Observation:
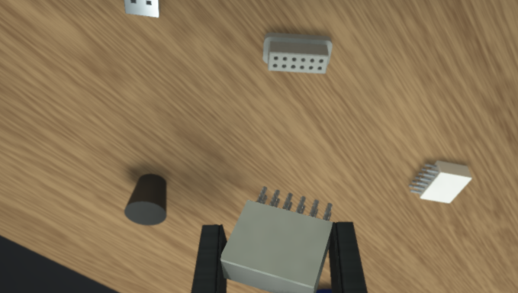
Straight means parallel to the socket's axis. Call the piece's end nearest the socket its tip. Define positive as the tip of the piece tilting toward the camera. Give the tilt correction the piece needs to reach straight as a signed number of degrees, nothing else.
3.1

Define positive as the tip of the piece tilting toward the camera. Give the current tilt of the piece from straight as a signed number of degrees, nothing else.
-3.1

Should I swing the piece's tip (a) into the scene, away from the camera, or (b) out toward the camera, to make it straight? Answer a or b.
b

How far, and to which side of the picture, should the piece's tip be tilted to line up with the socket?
19.2° to the left

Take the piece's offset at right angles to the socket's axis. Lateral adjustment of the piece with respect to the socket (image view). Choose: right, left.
Right

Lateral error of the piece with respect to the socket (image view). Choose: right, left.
Left

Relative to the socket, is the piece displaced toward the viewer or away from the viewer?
Toward the viewer

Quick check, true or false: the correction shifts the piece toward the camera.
False

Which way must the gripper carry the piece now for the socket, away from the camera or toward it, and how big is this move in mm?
Away from the camera, 10 mm.

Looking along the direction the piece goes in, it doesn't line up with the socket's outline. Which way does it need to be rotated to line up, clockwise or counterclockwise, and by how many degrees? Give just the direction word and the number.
clockwise 5.5

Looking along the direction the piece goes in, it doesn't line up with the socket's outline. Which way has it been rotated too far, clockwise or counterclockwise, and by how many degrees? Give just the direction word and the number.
counterclockwise 5.5
